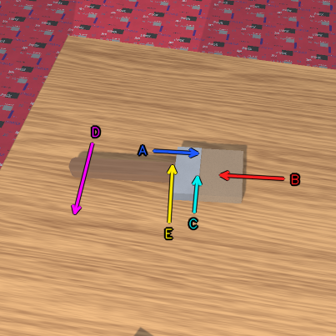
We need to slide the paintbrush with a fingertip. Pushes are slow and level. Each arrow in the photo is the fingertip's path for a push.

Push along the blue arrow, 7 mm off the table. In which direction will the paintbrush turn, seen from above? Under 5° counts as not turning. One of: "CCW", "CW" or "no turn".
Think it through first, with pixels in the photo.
The push goes from (154, 150) to (197, 153).
In the photo, it goes mostly right.
The center of mass is at (178, 172).
The push's line passes above the center of mass.
Pushing right, above the center of mass, turns it clockwise.
Answer: CW
